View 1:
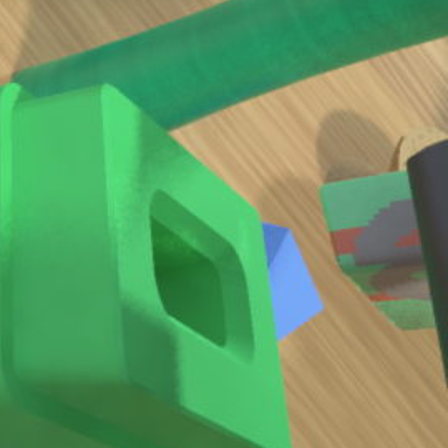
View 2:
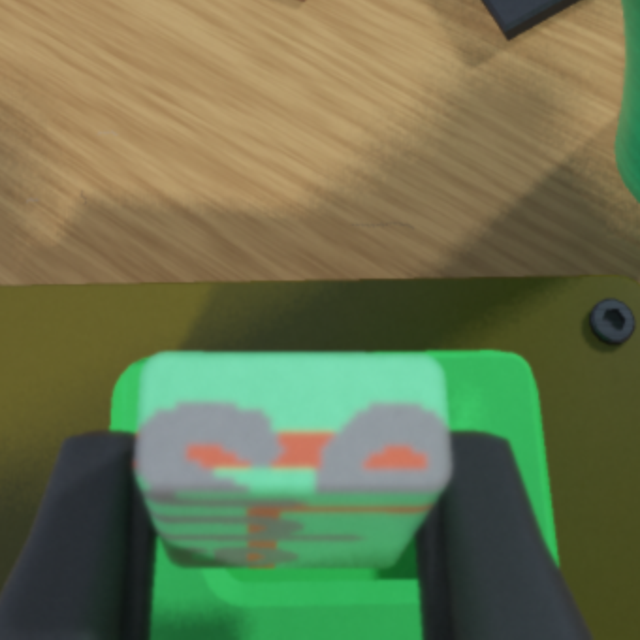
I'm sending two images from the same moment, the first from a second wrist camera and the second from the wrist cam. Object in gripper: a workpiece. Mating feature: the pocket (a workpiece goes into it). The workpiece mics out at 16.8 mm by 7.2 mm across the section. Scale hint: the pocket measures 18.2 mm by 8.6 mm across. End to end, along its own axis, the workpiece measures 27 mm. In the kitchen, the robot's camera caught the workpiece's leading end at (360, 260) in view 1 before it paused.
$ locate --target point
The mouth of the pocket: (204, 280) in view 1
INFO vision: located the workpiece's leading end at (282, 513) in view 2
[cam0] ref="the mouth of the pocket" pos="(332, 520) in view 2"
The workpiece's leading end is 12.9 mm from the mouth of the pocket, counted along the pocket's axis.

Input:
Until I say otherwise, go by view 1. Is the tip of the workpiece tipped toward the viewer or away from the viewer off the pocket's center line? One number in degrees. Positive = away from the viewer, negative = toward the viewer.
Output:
-3

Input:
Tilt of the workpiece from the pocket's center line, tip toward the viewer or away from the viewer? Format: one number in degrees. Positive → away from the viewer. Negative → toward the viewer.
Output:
-3

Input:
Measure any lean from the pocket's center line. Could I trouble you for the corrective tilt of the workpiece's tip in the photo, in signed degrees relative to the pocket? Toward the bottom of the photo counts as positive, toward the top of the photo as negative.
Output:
-3°

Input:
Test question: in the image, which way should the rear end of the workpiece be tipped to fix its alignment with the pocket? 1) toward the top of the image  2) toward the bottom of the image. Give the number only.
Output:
2

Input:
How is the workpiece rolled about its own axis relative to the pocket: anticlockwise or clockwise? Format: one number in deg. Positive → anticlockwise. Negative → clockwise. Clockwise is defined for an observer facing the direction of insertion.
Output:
-1

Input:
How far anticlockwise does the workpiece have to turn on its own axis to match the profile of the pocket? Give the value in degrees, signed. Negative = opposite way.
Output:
1

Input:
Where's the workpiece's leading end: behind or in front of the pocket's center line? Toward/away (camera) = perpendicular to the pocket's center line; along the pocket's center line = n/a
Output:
In front
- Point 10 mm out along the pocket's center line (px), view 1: (333, 270)
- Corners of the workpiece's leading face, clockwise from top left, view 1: (314, 179), (379, 252), (402, 335), (337, 270)
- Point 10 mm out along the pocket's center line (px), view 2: (337, 506)
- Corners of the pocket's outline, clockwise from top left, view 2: (222, 465), (439, 461), (448, 577), (221, 581)
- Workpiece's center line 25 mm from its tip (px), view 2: (292, 430)
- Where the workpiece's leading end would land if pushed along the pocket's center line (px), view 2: (283, 530)
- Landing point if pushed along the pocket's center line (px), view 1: (186, 273)

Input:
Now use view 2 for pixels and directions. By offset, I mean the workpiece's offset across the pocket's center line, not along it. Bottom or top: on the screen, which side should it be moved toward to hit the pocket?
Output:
top

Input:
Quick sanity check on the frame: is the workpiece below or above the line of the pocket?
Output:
Below
